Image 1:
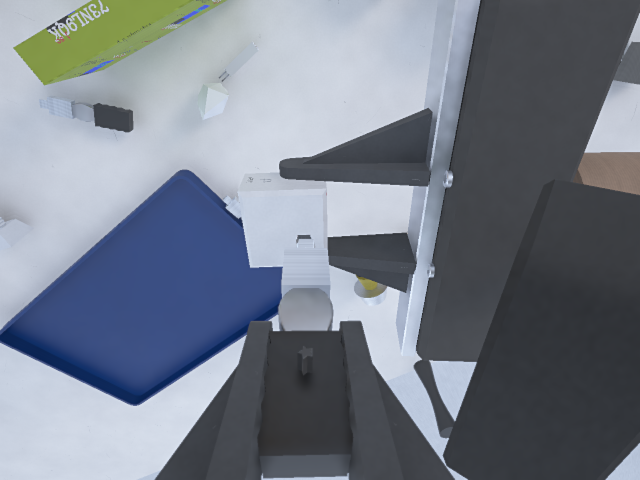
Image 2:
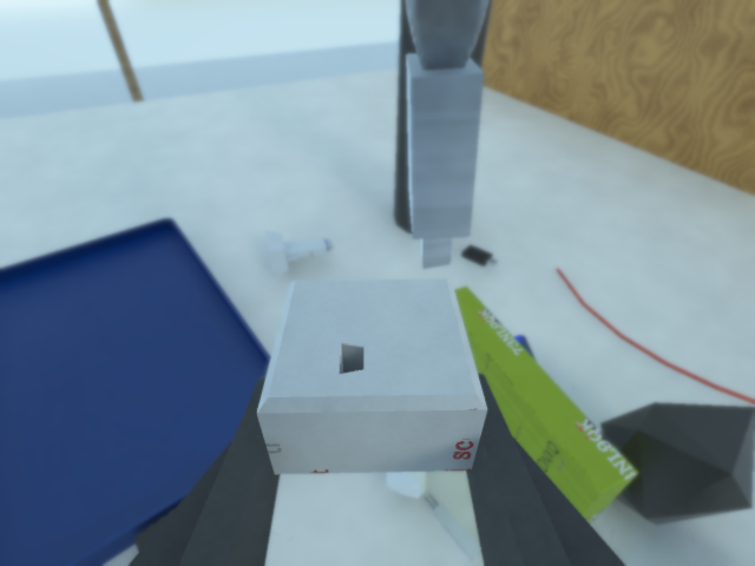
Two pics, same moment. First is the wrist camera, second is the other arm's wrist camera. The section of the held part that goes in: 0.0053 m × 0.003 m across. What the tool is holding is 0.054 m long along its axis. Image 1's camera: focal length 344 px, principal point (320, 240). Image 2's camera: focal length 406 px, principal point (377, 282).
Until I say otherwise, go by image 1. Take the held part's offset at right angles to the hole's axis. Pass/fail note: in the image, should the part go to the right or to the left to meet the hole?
To the left

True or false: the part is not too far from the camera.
True

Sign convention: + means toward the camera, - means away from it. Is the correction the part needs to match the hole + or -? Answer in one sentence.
The correction is -.

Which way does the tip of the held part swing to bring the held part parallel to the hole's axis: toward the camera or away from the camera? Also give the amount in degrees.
away, 3.6°

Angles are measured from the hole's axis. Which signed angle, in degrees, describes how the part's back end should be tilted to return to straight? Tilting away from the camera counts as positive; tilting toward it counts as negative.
-3.6°
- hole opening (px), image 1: (304, 239)
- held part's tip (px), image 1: (306, 243)
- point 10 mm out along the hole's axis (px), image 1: (303, 257)
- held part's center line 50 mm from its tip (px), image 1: (305, 439)
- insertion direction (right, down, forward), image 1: [-0.03, -0.54, 0.84]
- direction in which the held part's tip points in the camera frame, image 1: [-0.03, -0.59, 0.81]
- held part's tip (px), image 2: (435, 255)
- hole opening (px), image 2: (352, 357)
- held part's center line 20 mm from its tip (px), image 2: (440, 47)
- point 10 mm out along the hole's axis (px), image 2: (349, 301)
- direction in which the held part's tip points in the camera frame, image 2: [0.06, 0.80, 0.60]
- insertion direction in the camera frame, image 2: [0.00, 0.80, 0.60]
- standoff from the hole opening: 17.4 mm
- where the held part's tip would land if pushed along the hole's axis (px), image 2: (424, 363)
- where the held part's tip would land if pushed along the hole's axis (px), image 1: (306, 212)

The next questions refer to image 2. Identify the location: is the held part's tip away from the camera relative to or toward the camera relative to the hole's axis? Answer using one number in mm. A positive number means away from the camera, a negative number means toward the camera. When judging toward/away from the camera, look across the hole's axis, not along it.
-0.6

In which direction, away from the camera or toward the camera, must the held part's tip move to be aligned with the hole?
away
